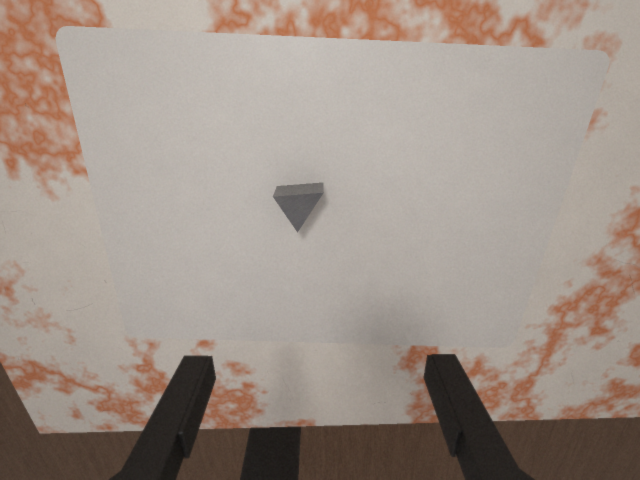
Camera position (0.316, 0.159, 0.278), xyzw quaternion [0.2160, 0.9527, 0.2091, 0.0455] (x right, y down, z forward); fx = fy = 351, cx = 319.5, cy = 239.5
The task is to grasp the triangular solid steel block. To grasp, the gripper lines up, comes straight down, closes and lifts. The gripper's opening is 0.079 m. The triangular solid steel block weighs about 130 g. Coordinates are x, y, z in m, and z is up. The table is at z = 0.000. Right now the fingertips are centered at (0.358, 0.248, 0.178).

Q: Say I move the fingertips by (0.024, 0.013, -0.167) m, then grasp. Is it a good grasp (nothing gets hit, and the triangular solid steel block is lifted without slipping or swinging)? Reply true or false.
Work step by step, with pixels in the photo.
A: Open fingertips: (252, 236) and (347, 236)
Their height above the table: 0.011 m
Way in: clear.
Between the pads: nothing. They close 0.005 m to the side of it.
Answer: false

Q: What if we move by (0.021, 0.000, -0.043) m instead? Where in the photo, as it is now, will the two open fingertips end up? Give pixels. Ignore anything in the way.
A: (202, 316) and (360, 315)

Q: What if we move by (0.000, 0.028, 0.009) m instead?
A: (247, 435) and (455, 434)
